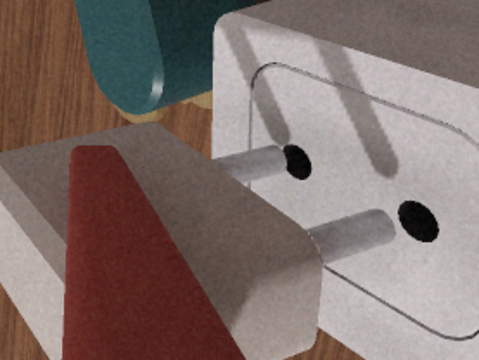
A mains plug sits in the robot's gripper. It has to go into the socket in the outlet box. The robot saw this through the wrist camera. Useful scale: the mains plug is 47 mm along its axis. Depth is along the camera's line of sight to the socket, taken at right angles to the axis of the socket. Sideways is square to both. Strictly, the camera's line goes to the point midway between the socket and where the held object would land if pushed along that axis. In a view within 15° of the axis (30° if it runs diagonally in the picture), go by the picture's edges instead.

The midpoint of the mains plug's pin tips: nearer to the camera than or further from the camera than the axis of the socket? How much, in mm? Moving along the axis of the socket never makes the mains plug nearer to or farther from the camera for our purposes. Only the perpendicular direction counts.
0.7 mm further
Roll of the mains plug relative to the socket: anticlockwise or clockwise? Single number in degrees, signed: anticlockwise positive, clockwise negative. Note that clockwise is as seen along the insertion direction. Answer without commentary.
-1
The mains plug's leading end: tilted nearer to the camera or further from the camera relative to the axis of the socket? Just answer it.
nearer
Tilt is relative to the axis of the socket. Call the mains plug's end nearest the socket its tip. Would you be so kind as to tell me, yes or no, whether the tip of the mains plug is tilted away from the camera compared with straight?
No
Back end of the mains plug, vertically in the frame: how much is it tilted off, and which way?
8°, up
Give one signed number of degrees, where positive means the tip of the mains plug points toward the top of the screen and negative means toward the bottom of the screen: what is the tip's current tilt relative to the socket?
-8
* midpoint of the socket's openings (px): (352, 189)
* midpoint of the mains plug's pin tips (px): (327, 188)
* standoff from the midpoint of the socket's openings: 3.5 mm
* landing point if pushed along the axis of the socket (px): (342, 181)
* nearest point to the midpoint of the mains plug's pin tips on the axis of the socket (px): (337, 197)
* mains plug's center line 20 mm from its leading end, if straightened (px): (227, 239)
